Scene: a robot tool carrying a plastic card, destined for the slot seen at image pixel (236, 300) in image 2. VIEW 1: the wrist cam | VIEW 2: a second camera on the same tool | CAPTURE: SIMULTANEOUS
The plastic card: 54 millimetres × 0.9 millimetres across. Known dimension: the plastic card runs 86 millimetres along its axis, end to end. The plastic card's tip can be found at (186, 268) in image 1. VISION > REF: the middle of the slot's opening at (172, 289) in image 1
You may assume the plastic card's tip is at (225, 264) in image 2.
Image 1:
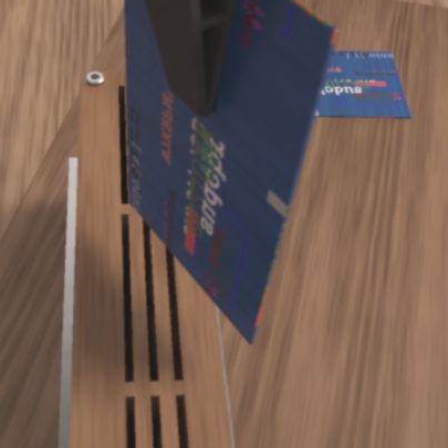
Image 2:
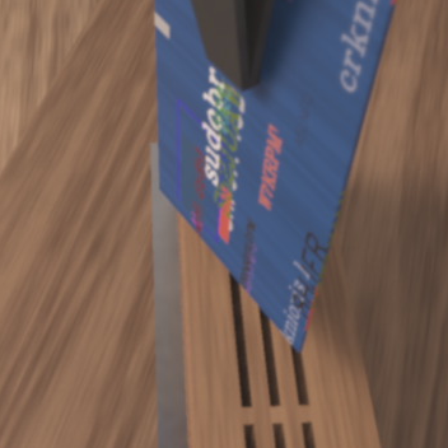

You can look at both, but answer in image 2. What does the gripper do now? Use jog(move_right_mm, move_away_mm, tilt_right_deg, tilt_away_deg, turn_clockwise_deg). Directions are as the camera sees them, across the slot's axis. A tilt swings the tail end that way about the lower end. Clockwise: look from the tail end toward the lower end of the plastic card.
jog(3.4, -1.2, 0, 0, 31)
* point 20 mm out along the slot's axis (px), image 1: (175, 244)
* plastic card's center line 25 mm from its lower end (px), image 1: (192, 204)
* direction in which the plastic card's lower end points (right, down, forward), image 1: [0.00, 0.58, 0.82]
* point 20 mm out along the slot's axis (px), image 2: (242, 249)
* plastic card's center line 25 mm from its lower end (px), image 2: (231, 190)
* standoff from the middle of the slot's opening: 12 mm
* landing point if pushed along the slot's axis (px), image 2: (222, 294)
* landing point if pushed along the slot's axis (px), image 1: (184, 294)
